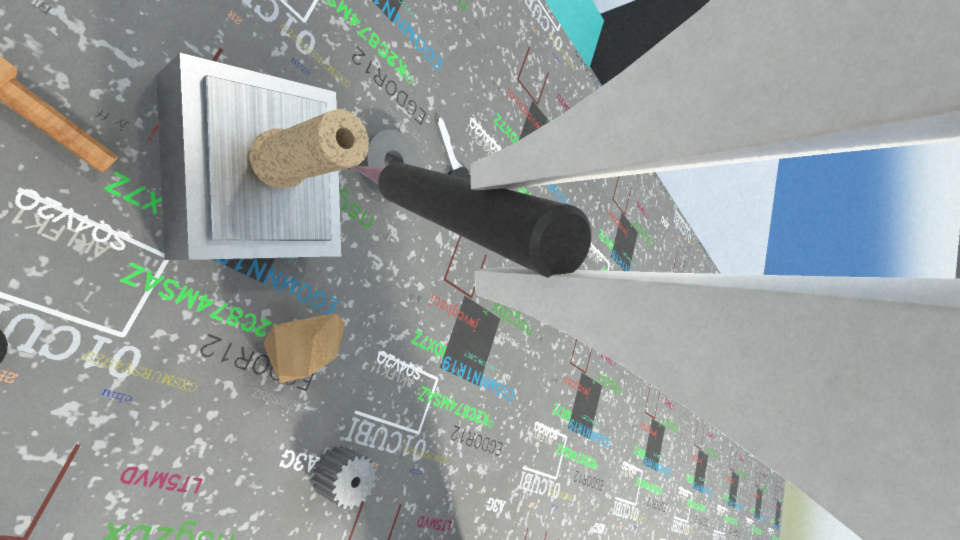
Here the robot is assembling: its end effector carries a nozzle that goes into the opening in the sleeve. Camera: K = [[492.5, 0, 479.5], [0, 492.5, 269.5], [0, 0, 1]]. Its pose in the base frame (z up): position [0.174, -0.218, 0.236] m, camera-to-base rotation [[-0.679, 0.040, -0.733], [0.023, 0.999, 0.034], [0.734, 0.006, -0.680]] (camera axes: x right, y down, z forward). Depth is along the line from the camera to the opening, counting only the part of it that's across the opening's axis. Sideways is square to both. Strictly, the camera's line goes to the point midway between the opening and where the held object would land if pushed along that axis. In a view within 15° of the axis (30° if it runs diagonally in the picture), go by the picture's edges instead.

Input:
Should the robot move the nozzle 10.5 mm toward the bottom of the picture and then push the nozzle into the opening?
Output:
Not yet. That move goes the wrong way. Swing the nozzle's back end 6.9° toward the top of the picture and 23.0° away from the viewer, pivoting on its tip. Shift the nozzle 10.5 mm toward the top of the picture. Then guide it straight in.
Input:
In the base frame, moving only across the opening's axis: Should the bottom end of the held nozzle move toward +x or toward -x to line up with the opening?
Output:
+x
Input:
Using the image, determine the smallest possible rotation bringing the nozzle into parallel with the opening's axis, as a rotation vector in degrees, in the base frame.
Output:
[15, -19, 0]
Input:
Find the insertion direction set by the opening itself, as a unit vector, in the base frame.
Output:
[0.00, 0.00, -1.00]
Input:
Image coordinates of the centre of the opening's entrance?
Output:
(345,138)
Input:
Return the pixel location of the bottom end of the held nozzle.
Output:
(356,167)
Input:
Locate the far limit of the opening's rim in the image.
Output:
(353,136)
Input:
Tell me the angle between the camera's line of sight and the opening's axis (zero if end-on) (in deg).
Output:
34.5
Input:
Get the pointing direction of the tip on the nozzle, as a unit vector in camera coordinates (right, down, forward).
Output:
[-0.46, -0.27, 0.85]
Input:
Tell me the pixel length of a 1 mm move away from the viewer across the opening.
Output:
2.4
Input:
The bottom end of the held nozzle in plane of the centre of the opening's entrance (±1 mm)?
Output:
Yes
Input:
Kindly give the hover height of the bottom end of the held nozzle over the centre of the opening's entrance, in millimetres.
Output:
0.4
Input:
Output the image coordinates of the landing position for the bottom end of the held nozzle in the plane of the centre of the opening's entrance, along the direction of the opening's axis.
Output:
(355,167)
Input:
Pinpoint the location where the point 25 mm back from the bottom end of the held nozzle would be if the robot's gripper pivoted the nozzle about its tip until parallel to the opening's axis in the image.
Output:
(400,157)
